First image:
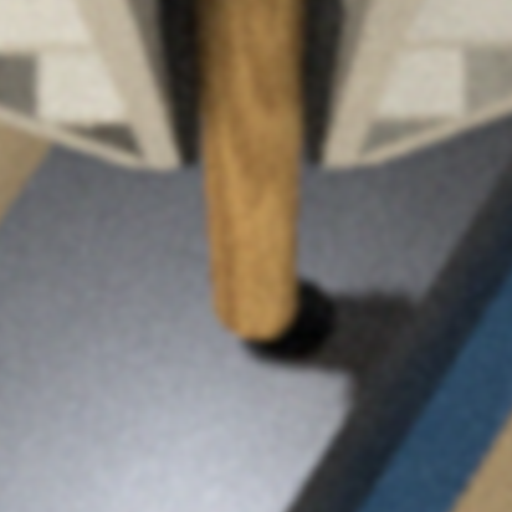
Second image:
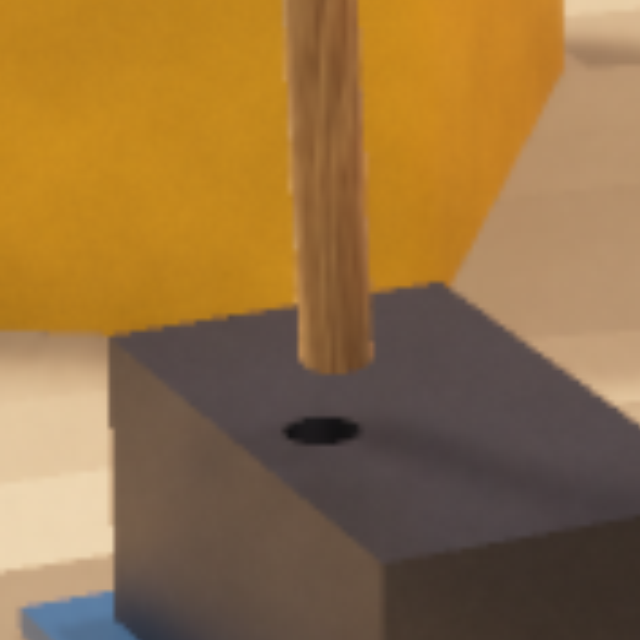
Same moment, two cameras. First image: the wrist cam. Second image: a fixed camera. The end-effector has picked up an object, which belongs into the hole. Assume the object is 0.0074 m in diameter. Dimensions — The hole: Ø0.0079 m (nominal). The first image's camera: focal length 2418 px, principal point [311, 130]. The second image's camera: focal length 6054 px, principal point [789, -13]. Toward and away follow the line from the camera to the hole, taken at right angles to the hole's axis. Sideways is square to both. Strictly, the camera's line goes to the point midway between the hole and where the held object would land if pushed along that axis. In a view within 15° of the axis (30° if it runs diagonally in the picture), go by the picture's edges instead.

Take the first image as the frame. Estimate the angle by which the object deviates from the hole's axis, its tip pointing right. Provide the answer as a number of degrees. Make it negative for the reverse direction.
-8
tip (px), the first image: [253, 299]
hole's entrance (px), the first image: [294, 318]
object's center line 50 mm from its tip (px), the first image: [251, 72]
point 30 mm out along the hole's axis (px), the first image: [248, 223]
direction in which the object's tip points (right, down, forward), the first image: [-0.02, 0.39, 0.92]
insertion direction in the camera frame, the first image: [0.12, 0.33, 0.94]
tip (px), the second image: [336, 356]
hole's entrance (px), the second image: [322, 431]
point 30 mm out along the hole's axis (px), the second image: [317, 148]
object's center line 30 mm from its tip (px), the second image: [324, 88]
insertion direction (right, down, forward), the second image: [-0.01, 0.96, 0.29]
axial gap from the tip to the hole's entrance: 7.1 mm
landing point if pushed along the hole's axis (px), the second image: [337, 422]
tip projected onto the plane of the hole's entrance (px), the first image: [264, 319]

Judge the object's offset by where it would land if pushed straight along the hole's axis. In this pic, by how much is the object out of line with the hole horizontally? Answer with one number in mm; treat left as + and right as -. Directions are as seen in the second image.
-1.5 mm

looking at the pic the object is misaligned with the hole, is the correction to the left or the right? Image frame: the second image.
to the left
